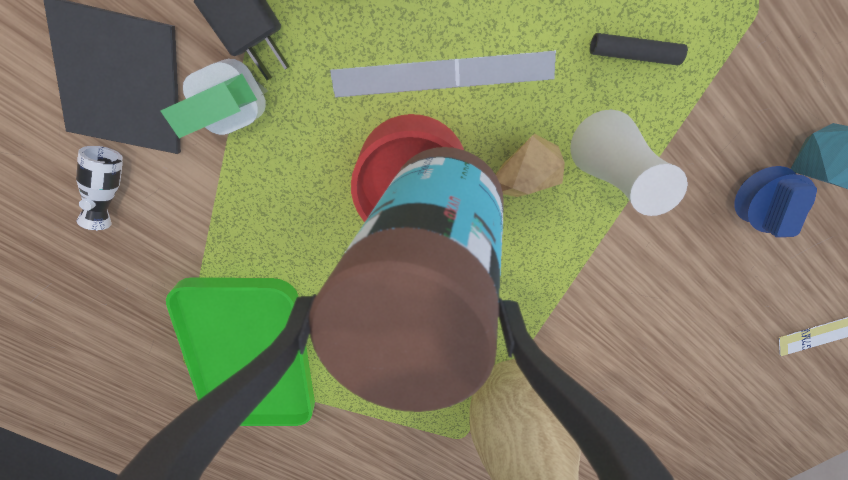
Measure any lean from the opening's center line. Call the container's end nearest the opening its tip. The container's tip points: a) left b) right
b
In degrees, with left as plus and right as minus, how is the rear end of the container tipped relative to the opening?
+10°
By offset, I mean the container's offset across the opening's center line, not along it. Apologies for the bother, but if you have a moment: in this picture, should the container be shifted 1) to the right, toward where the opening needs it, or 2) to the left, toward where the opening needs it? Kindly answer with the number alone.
2
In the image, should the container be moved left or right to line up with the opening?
Left
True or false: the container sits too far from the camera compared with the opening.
True
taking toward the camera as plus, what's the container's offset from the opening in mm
-1.4 mm
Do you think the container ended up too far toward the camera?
No
